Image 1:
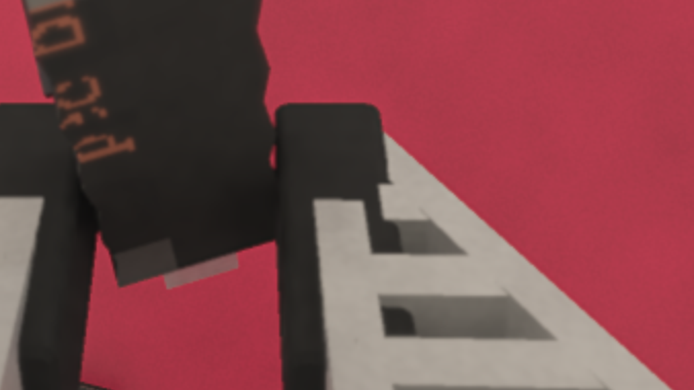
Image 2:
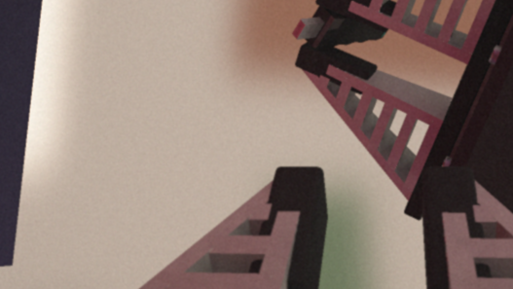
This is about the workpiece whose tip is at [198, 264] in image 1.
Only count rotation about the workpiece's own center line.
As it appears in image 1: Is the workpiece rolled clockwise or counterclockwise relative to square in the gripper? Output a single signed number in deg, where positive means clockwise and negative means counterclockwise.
-17.0
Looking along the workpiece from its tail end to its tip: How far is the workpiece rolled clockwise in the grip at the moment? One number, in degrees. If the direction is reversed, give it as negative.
-17.0
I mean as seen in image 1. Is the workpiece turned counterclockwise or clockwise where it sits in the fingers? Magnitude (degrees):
Counterclockwise, 17.0°
